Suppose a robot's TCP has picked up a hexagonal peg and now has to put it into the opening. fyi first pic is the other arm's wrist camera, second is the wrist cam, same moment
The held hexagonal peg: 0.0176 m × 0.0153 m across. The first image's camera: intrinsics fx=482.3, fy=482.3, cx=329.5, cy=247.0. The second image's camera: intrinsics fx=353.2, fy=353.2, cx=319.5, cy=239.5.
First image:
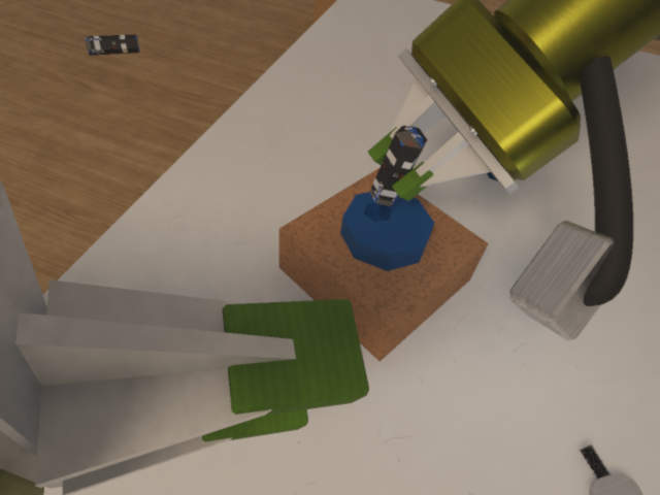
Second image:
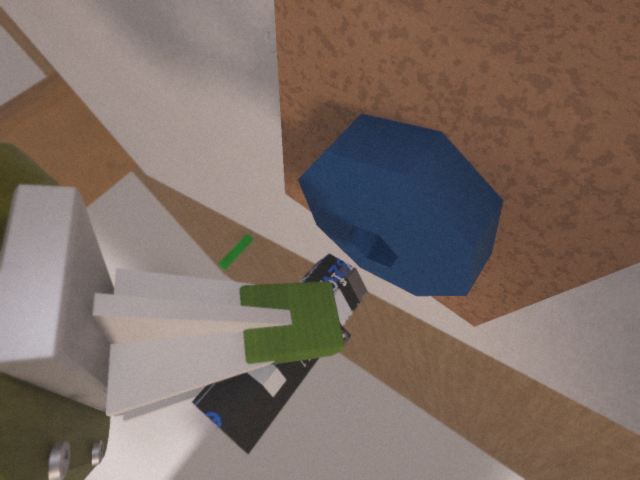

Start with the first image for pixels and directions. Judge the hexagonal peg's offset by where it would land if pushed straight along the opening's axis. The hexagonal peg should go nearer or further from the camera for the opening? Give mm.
Nearer, 1.4 mm.

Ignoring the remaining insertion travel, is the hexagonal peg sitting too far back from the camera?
Yes.

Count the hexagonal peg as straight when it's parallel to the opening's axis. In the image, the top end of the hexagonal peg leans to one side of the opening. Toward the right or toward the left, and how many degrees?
Toward the right, 9°

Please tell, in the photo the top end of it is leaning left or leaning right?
right

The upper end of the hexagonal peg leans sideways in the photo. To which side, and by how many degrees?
Right, 9°

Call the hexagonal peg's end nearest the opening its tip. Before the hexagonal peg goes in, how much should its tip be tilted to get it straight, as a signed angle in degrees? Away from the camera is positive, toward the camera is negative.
-6°

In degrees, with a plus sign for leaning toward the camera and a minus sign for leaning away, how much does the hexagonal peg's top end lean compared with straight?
+6°

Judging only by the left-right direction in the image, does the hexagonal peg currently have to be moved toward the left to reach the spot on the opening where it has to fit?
Yes

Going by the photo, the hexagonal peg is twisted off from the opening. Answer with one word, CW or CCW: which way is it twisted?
CW

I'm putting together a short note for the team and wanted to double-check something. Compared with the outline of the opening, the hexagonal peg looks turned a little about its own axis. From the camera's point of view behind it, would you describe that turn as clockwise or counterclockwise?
Clockwise

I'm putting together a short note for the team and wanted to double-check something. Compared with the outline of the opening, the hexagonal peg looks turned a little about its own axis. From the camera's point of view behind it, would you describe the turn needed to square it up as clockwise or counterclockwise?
Counterclockwise
